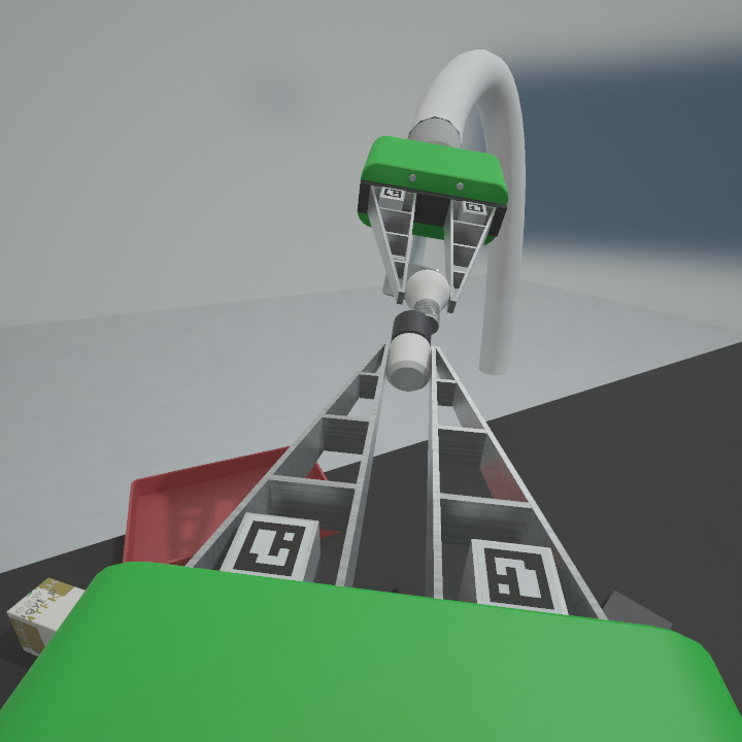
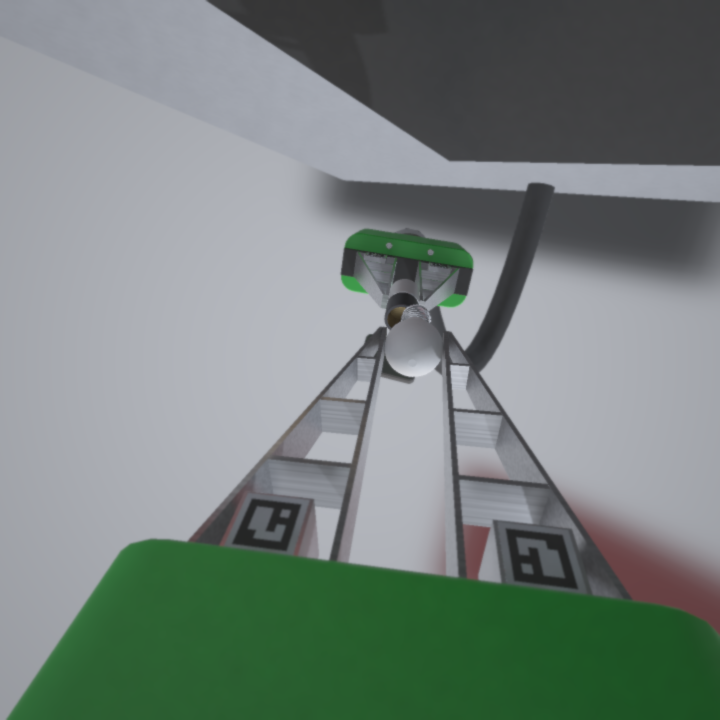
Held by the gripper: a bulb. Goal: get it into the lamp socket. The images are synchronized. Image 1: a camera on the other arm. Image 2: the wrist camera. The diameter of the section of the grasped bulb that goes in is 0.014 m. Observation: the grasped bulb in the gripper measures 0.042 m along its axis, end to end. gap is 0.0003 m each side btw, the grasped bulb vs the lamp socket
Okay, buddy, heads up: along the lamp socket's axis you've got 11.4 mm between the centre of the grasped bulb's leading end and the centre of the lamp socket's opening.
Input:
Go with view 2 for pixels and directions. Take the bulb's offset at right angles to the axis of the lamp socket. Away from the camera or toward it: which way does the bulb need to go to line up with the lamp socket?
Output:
away
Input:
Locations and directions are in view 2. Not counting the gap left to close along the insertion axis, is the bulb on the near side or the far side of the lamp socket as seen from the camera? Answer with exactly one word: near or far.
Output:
near
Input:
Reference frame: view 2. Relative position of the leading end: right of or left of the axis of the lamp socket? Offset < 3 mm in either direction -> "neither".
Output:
right
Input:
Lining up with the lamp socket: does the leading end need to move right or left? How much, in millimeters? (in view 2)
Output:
left, 7.3 mm
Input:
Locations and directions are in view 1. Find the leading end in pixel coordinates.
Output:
(425, 326)
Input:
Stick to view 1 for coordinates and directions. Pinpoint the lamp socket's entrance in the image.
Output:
(412, 325)
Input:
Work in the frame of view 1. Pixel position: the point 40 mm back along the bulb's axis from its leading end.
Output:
(427, 282)
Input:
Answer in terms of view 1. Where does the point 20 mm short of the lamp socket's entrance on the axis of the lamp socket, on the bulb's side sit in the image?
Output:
(414, 300)
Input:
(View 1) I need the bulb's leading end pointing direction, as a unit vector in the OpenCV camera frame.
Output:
[-0.11, 0.68, -0.72]
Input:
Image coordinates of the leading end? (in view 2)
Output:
(415, 316)
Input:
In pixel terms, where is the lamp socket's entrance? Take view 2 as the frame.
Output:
(401, 319)
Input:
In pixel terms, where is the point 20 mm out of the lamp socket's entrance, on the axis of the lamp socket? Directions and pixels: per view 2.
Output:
(398, 338)
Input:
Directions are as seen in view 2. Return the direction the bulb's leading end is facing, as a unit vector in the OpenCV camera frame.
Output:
[0.14, -0.53, 0.84]
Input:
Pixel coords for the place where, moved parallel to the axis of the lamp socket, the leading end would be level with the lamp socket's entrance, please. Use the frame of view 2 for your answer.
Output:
(416, 306)
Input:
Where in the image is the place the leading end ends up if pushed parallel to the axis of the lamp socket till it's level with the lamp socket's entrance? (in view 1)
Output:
(424, 340)
